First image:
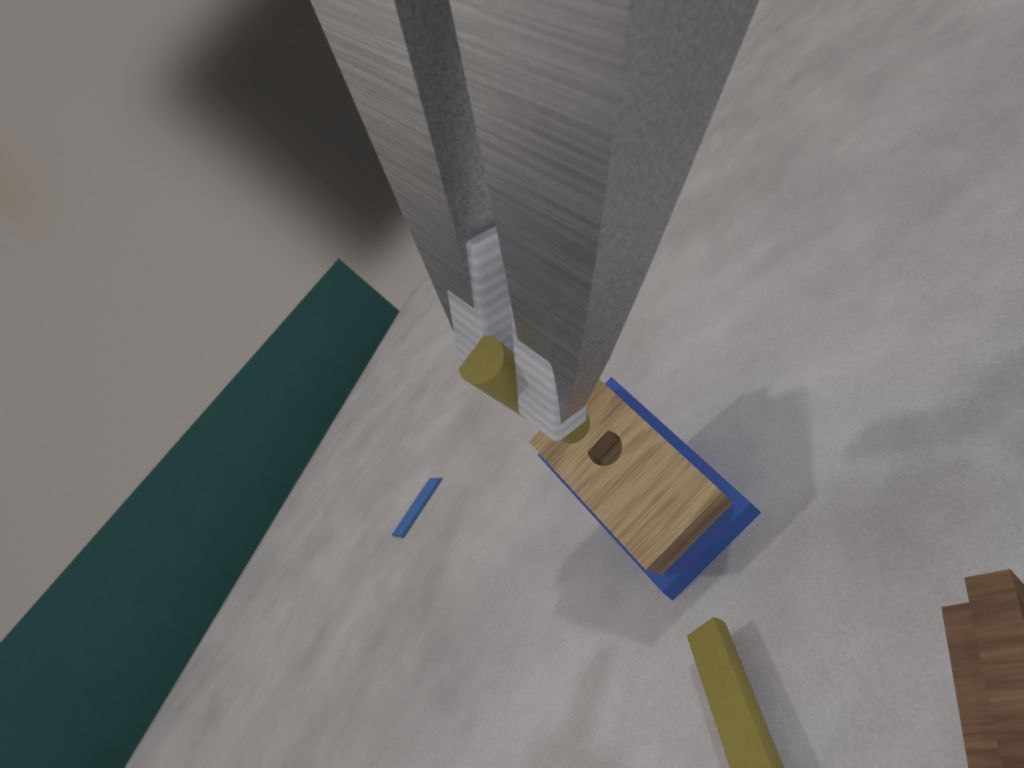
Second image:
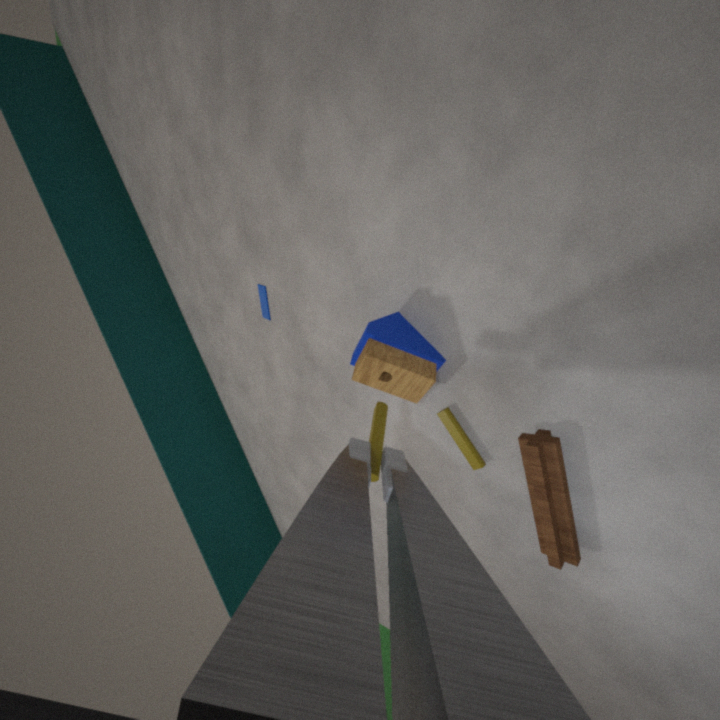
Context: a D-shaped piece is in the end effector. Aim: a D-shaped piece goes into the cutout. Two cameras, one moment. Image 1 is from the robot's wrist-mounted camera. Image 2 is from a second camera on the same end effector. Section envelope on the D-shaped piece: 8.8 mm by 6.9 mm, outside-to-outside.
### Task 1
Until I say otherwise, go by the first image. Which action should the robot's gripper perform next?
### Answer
Turn the D-shaped piece 7 degrees clockwise, as seen from its rear end. Then guide it straight in.
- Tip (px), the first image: (571, 424)
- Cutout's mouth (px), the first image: (604, 448)
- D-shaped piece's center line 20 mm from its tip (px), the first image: (533, 397)
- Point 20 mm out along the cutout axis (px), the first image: (575, 426)
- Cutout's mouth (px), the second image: (384, 376)
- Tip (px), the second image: (380, 406)
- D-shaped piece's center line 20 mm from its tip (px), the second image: (375, 437)
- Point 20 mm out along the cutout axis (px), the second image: (380, 403)
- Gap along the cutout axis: 22.2 mm
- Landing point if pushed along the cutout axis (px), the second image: (384, 376)
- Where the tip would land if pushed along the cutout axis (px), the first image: (604, 448)

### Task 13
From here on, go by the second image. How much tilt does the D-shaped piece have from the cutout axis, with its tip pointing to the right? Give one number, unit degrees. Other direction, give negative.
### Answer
0

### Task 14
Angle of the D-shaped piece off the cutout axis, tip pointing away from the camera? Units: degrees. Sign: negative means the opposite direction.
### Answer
0
